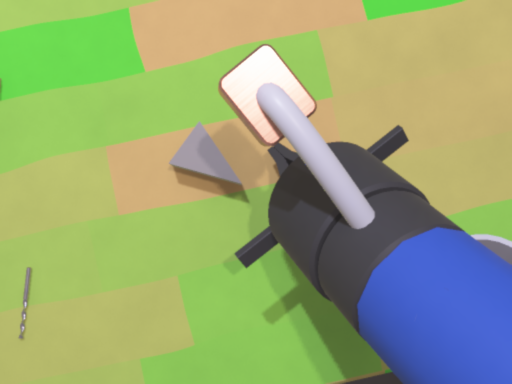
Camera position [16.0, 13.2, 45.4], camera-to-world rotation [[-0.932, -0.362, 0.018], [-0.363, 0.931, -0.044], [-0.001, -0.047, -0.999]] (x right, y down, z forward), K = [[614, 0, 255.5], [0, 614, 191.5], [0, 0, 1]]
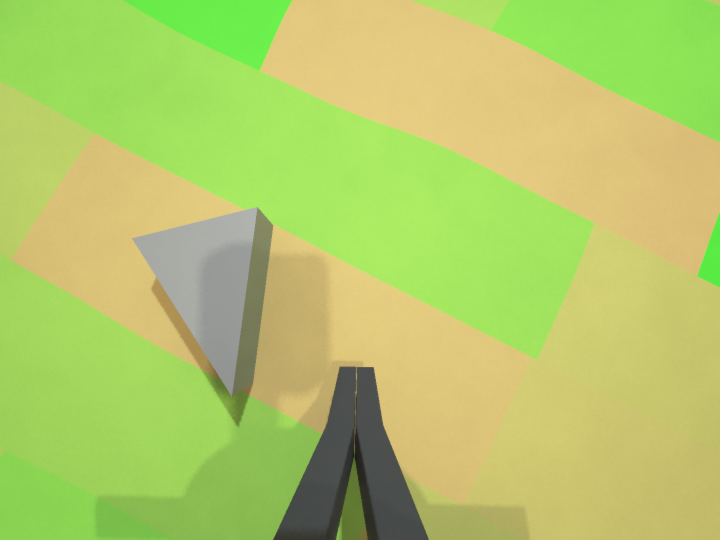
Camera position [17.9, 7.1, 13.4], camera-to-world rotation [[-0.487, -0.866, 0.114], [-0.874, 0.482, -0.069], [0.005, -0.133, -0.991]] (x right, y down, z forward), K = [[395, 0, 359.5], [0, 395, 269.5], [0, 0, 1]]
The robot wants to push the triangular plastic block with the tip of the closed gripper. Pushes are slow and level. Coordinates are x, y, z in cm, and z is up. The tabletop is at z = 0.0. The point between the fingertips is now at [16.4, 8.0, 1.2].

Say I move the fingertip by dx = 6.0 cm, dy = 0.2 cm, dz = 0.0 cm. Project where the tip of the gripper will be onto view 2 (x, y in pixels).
[259, 217]

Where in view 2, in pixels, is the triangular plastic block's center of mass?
[220, 282]

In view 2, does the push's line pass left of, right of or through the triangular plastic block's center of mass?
Right of it

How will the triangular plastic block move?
It slides, and turns counterclockwise by about 10° (seen from above).

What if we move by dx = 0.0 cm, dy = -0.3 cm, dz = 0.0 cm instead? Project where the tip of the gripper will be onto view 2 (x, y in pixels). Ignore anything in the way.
[365, 378]
